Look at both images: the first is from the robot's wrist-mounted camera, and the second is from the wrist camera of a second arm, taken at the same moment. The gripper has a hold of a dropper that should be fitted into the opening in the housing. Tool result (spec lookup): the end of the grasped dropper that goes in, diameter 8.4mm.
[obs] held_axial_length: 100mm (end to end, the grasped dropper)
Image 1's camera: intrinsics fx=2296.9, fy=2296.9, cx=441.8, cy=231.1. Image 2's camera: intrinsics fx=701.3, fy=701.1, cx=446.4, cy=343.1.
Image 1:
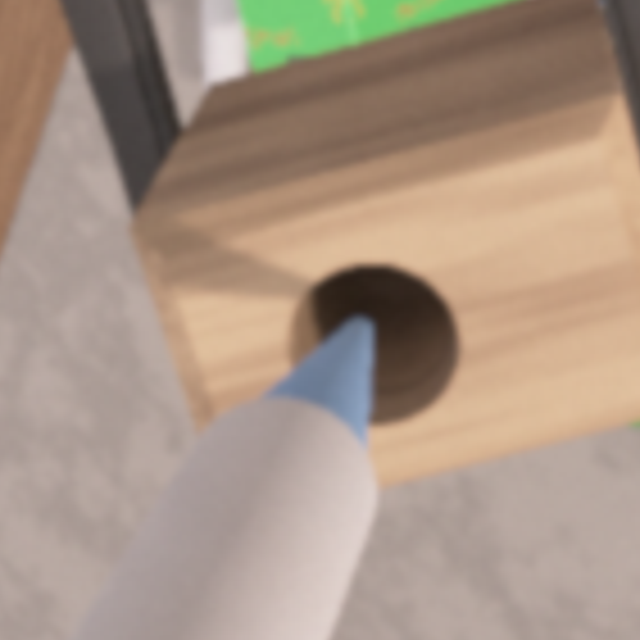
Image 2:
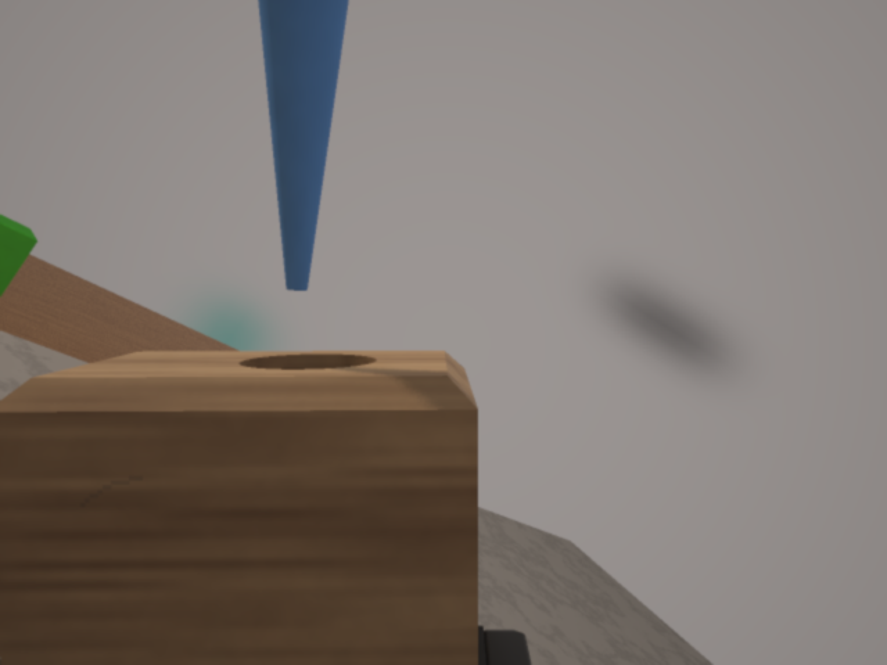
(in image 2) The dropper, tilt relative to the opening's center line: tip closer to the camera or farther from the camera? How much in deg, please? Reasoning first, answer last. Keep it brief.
Tip at [296, 289]
20 mm back along its center line: [302, 25]
If it were straight, that would be at [291, 31]
The difference has a component of 7.1 px closer to the camera
At about 4.57 px/mm, that's 7.1 / 4.57 = 1.6 mm
Its rear end leans asin(1.6 / 20) = 5° that way, so its tip points farther from the camera
Final answer: 5° farther
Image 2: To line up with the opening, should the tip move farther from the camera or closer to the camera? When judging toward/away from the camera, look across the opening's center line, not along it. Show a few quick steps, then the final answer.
Image 2: tip at [296, 289], opening at [309, 361]
Image 1: tip at [359, 330], opening at [373, 345]
Let g be the gap along the axis, d the offset away from image 2's camera, and s the offset to the right in image 2
s ≈ -0.9 mm
In image 2 it looks 5.7 mm out along the axis: 0.99 g + 0.11 d = 5.7
In image 1 it looks -0.8 mm out along the axis: 0.33 g + 0.77 d + 0.56 s = -0.8
Solving: g = 6.1 mm, d = -3.0 mm
Final answer: Farther
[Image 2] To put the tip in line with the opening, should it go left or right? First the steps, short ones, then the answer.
Tip at [296, 289], opening at [309, 361]
Gap along the axis ≈ 6.1 mm
Pushed straight in, it lands at [298, 365]
Its miss has a component of 10.7 px left
Scale that way ≈ 12.29 px/mm
Offset = 10.7 / 12.29 = 0.9 mm
Final answer: Right
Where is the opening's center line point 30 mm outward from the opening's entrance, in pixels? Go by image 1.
[344, 524]
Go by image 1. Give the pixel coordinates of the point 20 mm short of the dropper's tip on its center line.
[311, 427]
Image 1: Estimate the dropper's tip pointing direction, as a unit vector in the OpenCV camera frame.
[0.10, -0.22, 0.97]
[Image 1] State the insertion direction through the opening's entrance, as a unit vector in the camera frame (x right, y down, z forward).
[0.02, -0.27, 0.96]
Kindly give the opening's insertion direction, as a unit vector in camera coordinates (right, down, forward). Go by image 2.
[0.00, 1.00, 0.09]
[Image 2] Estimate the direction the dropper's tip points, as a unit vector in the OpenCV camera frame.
[-0.06, 0.99, 0.16]
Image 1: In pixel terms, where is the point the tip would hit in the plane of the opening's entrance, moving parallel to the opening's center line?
[365, 301]
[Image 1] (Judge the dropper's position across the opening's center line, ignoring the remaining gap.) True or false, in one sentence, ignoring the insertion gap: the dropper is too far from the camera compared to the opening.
False, it is not too far from the camera.
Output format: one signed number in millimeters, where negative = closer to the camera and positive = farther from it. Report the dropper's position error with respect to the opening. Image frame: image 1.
-2.9
